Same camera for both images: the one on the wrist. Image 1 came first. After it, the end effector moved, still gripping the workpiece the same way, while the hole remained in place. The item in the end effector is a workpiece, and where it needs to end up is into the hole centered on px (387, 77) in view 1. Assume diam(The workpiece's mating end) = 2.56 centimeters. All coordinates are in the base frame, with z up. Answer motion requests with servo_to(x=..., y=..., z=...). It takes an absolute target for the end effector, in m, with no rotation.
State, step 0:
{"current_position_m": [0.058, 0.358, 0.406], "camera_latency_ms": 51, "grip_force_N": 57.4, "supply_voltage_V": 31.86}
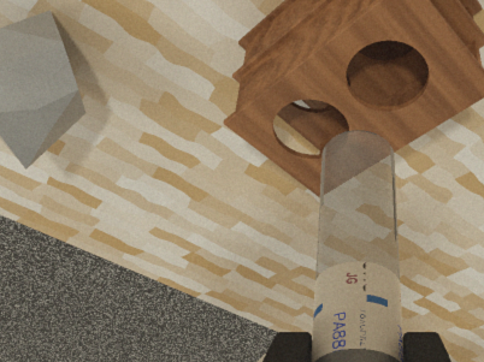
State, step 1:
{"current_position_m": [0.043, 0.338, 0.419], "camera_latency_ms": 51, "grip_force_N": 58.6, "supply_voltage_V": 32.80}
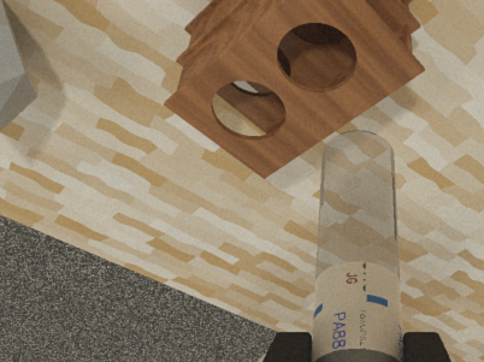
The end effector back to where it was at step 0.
servo_to(x=0.058, y=0.358, z=0.406)
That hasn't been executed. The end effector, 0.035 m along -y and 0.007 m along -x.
servo_to(x=0.036, y=0.303, z=0.419)
